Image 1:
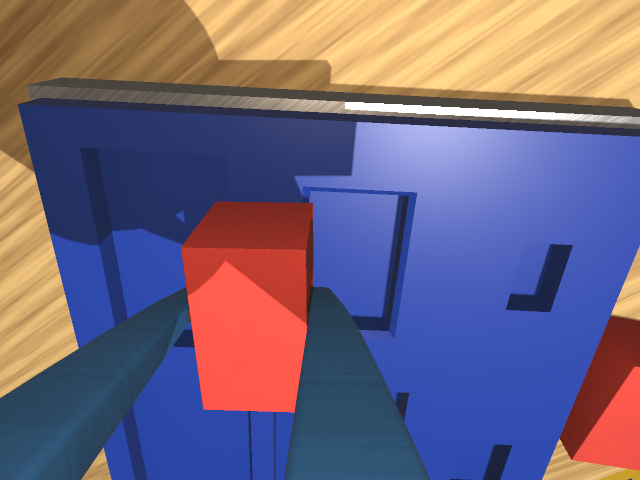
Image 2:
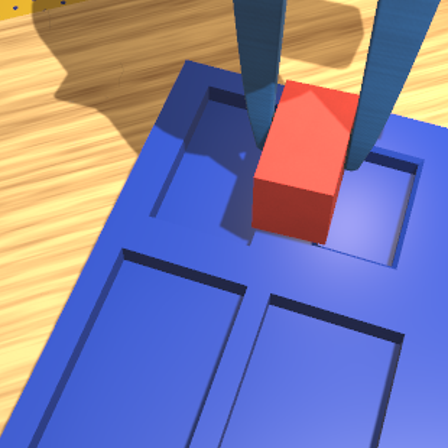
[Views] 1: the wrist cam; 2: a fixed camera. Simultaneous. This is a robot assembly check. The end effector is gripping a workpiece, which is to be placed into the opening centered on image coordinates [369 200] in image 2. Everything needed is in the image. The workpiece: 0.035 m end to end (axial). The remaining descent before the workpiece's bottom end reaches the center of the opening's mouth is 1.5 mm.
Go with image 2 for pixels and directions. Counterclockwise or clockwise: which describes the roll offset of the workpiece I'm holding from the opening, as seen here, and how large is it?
Counterclockwise, 3°.
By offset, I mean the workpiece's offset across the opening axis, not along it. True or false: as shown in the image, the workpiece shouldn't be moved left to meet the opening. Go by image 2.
True
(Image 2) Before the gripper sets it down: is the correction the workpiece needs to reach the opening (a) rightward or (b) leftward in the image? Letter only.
a
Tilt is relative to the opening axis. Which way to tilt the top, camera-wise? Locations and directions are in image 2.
Toward the camera.
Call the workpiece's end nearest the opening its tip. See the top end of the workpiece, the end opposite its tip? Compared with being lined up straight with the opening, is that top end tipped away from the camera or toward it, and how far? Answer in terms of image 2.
Away from the camera, 2 degrees.
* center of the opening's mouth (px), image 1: [352, 269]
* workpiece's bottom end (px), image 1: [268, 275]
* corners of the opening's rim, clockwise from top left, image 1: [309, 192], [410, 198], [389, 334], [303, 330]
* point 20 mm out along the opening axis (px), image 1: [355, 303]
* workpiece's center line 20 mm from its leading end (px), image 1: [258, 307]
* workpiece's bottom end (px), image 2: [302, 186]
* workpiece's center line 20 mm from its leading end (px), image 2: [306, 157]
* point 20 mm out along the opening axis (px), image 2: [376, 173]
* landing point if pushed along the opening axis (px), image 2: [302, 188]
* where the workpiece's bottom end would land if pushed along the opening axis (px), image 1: [268, 273]
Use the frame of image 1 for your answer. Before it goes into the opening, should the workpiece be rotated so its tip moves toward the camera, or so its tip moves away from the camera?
It should be rotated so its tip moves toward the camera.
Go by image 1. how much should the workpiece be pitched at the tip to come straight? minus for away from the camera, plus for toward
+2°
